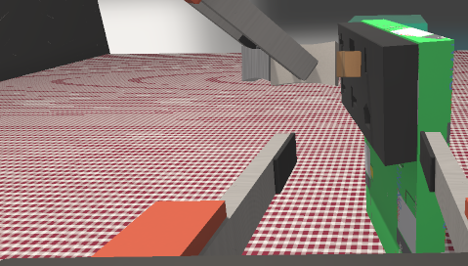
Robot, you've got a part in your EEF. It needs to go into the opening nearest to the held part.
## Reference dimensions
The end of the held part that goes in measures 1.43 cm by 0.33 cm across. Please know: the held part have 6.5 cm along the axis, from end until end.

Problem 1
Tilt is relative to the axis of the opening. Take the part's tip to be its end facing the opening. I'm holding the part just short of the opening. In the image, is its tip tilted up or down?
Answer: Down
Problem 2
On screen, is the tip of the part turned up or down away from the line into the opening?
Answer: down
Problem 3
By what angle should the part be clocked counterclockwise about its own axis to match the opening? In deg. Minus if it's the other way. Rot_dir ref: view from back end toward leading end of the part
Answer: -16.6
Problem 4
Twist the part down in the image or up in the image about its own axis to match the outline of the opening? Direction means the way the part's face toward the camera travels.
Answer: Down
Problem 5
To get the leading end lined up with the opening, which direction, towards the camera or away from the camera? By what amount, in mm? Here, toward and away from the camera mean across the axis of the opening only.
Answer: Can't tell exactly from this view: probably between 4.0 mm towards and 7.0 mm away. A closer look or another angle would help.
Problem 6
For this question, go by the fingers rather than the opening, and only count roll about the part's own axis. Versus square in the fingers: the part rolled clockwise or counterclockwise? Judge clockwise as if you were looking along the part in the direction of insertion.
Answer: Counterclockwise
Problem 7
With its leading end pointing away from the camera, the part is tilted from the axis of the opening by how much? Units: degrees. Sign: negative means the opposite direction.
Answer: -20.8
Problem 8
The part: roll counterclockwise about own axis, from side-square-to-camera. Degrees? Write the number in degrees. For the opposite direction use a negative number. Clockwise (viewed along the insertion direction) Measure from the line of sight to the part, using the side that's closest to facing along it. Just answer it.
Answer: 4.2
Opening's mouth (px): (365, 60)
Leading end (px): (361, 64)
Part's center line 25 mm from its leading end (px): (317, 64)
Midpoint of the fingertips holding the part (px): (294, 65)
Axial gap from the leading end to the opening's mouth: 3.1 mm
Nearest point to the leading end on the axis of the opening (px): (360, 60)
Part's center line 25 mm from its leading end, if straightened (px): (316, 67)
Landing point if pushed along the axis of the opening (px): (366, 63)
